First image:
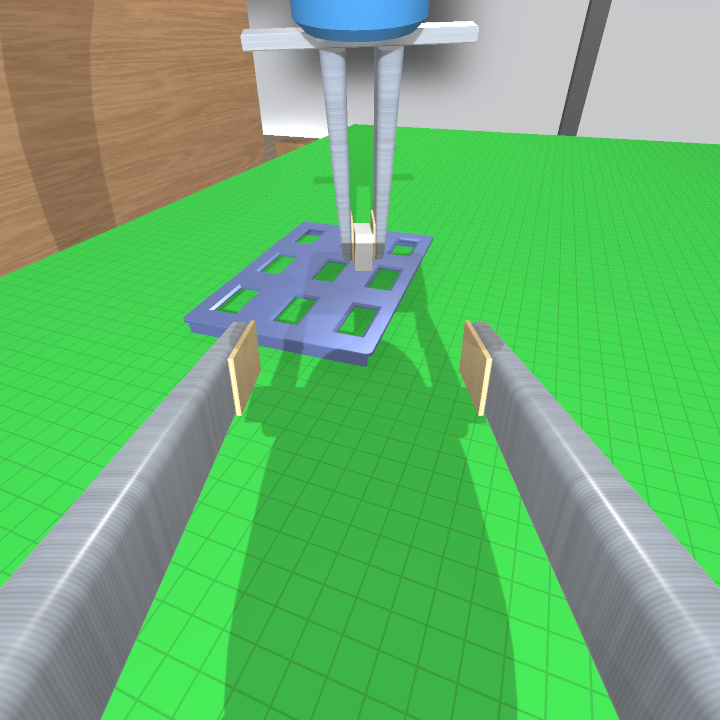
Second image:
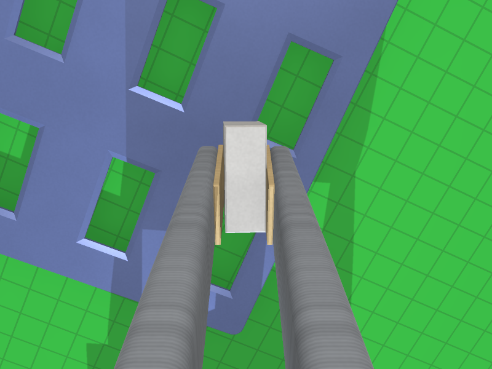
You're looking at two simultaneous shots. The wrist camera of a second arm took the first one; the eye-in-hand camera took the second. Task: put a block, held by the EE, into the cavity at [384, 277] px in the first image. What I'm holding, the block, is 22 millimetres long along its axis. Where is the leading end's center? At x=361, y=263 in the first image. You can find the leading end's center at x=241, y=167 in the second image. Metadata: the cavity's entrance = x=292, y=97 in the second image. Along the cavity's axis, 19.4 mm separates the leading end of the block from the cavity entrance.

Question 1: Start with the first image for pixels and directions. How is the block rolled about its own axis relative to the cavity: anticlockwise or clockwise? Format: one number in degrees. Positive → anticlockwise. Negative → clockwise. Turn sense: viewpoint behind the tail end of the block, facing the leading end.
23
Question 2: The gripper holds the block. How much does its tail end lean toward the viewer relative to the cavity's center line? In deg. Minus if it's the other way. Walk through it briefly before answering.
Leading end at x=361, y=263
20 mm back along its center line: x=362, y=232
If it were straight, that would be at x=361, y=233
The difference has a component of 1.1 px away from the viewer
At about 0.6 px/mm, that's 1.1 / 0.6 = 1.8 mm
Its tail end leans asin(1.8 / 20) = 5° that way, so its leading end points toward the viewer
Answer: -5
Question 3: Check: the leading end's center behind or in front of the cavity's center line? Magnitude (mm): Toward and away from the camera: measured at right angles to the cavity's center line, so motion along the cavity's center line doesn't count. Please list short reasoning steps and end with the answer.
Leading end at x=361, y=263, cavity at x=384, y=277
Gap along the axis ≈ 19.4 mm
Pushed straight in, it lands at x=361, y=291
Its miss has a component of 14.0 px toward the viewer
Scale that way ≈ 0.68 px/mm
Offset = 14.0 / 0.68 = 20.6 mm
Answer: 20.6 mm in front
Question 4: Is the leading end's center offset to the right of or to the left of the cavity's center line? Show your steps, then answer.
Leading end at x=361, y=263, cavity at x=384, y=277
Gap along the axis ≈ 19.4 mm
Pushed straight in, it lands at x=361, y=291
Its miss has a component of 22.5 px to the left
Scale that way ≈ 1.46 px/mm
Offset = 22.5 / 1.46 = 15.4 mm
Answer: Left
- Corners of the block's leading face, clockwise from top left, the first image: x=352, y=257, x=367, y=257, x=371, y=271, x=355, y=271
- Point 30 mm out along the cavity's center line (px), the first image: x=385, y=235
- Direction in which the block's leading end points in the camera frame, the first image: [-0.02, 0.85, 0.53]
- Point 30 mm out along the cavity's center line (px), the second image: x=306, y=107
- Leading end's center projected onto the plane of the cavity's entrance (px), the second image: x=240, y=154
